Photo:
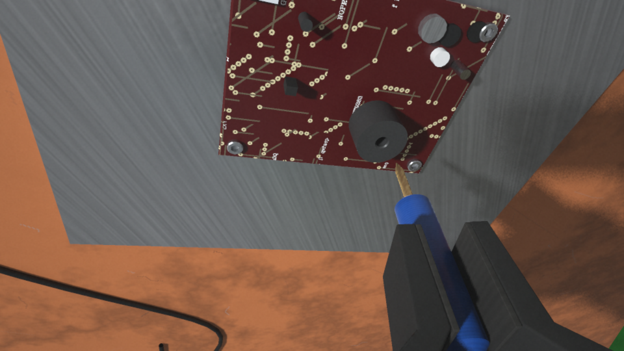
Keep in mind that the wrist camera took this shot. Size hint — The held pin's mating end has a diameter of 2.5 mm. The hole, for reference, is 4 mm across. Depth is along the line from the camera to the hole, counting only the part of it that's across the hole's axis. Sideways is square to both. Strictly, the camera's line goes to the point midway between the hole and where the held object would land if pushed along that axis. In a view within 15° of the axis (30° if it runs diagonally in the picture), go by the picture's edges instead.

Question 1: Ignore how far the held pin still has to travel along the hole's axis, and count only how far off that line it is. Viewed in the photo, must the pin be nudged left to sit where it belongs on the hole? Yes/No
Yes
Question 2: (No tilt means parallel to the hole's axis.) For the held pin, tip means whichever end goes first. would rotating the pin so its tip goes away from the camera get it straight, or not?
no
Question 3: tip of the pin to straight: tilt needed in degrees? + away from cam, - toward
-2°
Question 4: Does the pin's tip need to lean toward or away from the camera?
It needs to lean toward the camera.
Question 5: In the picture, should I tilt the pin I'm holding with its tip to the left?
Yes
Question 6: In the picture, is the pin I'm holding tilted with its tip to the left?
No
